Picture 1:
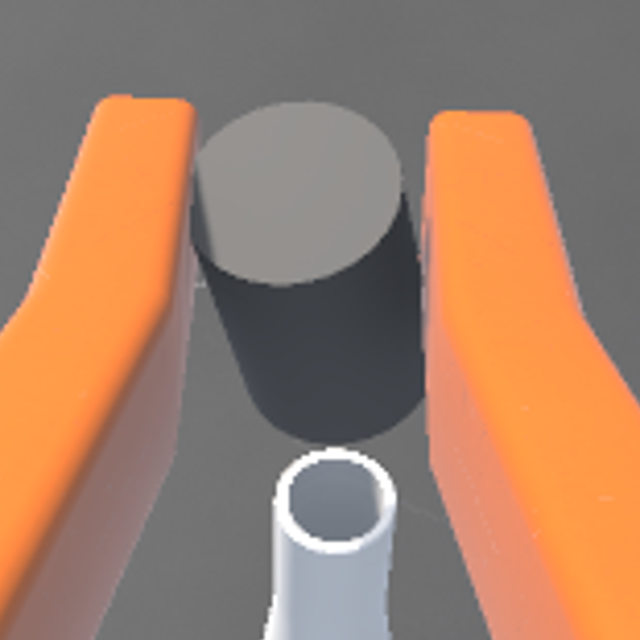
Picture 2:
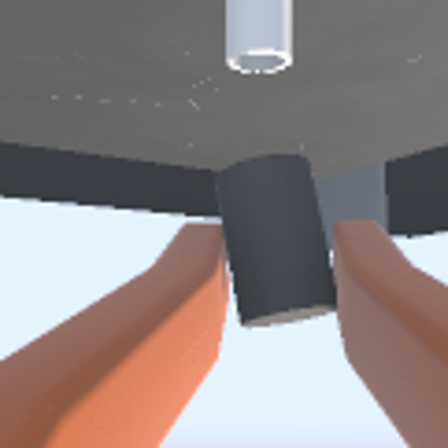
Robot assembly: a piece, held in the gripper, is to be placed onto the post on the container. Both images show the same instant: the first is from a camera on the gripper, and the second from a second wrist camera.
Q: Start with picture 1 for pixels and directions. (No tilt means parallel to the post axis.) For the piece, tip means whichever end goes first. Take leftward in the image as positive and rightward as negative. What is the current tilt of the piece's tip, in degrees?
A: -10°
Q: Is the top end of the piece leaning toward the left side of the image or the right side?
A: Left side
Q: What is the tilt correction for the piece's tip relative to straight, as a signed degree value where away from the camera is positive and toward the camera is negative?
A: -4°
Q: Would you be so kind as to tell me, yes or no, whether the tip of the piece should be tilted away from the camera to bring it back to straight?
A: No
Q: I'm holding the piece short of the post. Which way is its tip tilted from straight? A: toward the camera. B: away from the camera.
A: B
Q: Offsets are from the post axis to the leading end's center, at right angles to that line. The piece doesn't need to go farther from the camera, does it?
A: No, it doesn't.
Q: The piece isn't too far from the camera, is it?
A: Yes, it is.
